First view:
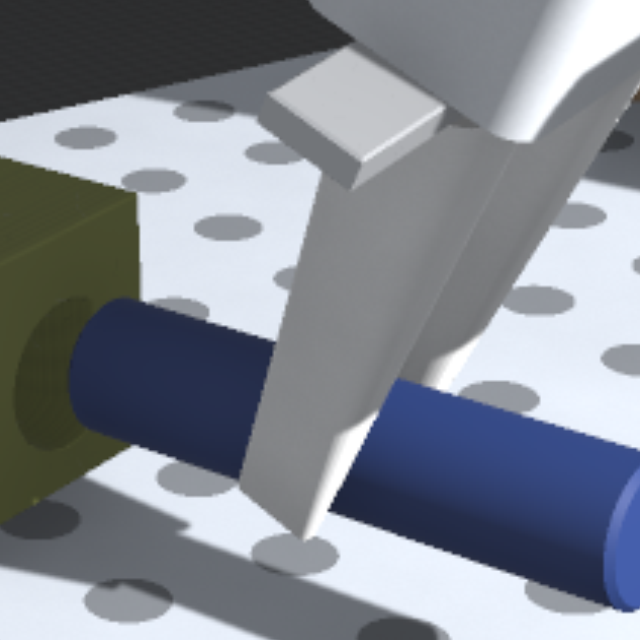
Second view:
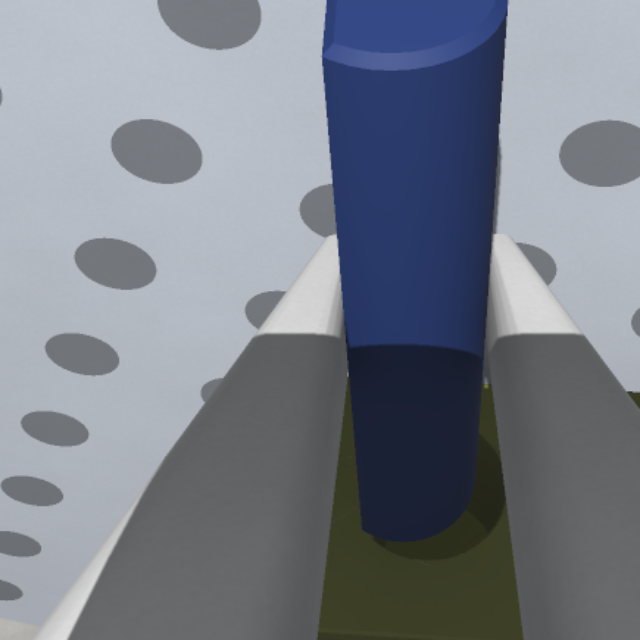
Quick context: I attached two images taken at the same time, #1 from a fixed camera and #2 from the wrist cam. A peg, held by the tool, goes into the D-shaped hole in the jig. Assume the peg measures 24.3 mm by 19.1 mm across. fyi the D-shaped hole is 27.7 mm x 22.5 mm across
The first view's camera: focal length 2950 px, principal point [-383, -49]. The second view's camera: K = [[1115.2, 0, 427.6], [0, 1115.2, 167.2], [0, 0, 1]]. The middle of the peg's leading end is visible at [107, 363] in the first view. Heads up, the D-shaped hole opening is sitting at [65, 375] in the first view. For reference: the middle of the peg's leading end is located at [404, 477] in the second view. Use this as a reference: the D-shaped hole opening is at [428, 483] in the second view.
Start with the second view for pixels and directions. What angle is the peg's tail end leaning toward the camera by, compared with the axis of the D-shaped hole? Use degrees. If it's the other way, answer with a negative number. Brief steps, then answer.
If it were straight, the peg would be seen about 29° from end-on
It's seen about 29° from end-on
Its tail end leans 29 - 29 = 0°
=> 0

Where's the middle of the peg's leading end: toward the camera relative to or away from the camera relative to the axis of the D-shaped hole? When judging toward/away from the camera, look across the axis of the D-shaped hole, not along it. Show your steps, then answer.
The second view: leading end at [404, 477], D-shaped hole at [428, 483]
The first view: leading end at [107, 363], D-shaped hole at [65, 375]
Let g be the gap along the axis, d the offset away from the second view's camera, and s the offset to the right in the second view
s ≈ -4.1 mm
In the second view it looks 0.9 mm out along the axis: 0.47 g + 0.88 d + 0.02 s = 0.9
In the first view it looks 6.3 mm out along the axis: 0.82 g + 0.34 d - 0.47 s = 6.3
Solving: g = 6.3 mm, d = -2.2 mm
=> toward

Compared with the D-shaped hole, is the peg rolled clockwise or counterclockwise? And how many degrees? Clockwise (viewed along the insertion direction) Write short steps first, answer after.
Across its leading end, its midline runs from [355, 478] to [453, 477]
Matched to the D-shaped hole, that would run from [356, 474] to [453, 480]
So it's rolled about 4° counterclockwise
=> 4° counterclockwise
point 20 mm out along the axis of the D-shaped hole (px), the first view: [156, 405]
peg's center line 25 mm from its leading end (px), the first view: [224, 400]
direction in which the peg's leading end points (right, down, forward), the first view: [-0.68, -0.15, 0.72]
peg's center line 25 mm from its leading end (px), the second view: [402, 397]
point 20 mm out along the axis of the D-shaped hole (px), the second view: [428, 423]
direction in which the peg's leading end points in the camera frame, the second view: [0.00, 0.70, 0.72]
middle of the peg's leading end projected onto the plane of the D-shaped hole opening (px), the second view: [404, 495]
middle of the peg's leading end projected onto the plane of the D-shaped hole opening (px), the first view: [78, 353]
